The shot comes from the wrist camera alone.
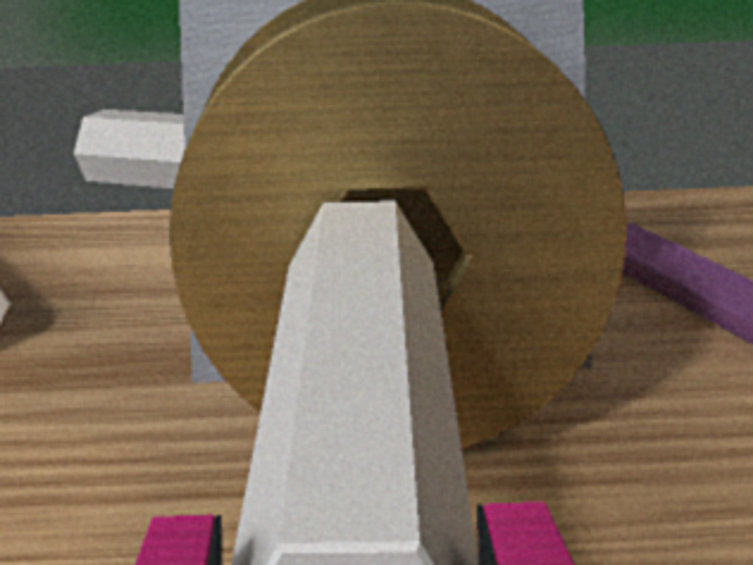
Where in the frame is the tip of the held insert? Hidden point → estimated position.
(361, 263)

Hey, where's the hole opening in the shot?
(390, 258)

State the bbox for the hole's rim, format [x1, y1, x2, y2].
[318, 191, 462, 325]

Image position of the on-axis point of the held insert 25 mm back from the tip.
(360, 310)

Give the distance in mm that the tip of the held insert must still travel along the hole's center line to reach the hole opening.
2.0 mm

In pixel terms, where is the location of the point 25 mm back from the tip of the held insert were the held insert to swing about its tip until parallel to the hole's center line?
(365, 309)

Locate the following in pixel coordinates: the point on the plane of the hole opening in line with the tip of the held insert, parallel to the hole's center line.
(360, 259)

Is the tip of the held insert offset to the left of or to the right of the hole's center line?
Left
